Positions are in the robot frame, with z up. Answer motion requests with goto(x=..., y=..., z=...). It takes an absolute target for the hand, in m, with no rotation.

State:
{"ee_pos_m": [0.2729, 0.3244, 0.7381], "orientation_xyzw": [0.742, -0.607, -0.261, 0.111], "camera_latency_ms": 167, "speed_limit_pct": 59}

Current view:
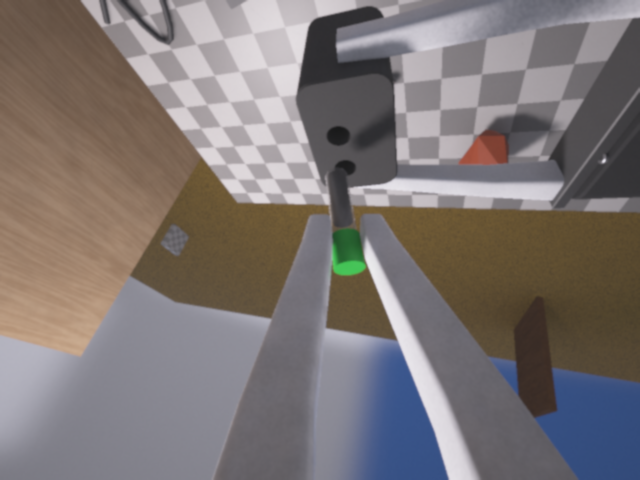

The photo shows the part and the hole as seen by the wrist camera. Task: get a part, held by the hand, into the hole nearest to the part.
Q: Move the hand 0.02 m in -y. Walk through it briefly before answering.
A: Now at [0.2729, 0.3244, 0.7381]
Move by [0.0000, -0.0200, 0.0000]
x: 0.2729 + 0.0000 = 0.2729
y: 0.3244 - 0.0200 = 0.3044
z: 0.7381 + 0.0000 = 0.7381
So: goto(x=0.2729, y=0.3044, z=0.7381)
